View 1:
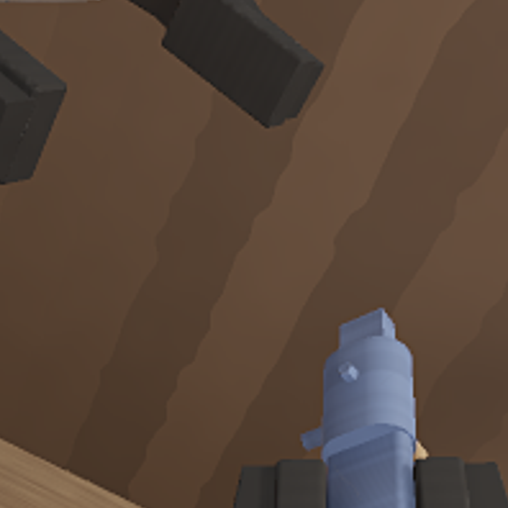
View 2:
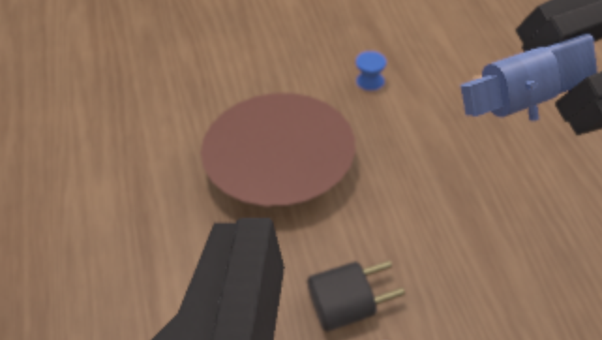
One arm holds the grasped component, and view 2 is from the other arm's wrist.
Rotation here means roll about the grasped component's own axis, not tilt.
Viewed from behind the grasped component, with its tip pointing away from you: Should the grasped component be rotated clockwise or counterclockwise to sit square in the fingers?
Clockwise
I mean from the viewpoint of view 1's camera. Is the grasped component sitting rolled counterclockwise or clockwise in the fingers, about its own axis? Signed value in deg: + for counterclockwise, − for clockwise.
+31
